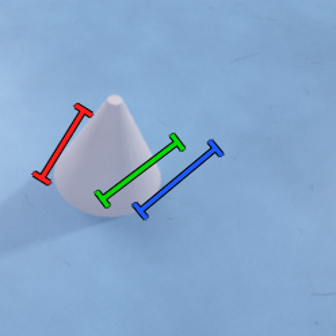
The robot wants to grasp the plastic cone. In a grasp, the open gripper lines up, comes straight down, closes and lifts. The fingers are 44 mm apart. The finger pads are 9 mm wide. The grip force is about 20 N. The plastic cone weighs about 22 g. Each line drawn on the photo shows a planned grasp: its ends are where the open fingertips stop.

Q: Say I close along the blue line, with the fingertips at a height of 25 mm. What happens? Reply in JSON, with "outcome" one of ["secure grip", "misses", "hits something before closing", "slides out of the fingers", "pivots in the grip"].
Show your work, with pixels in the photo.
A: Open fingertips: [140, 210] and [215, 148]
Way in: clear.
Between the pads: nothing. They close 18 mm to the side of it.
Answer: {"outcome": "misses"}
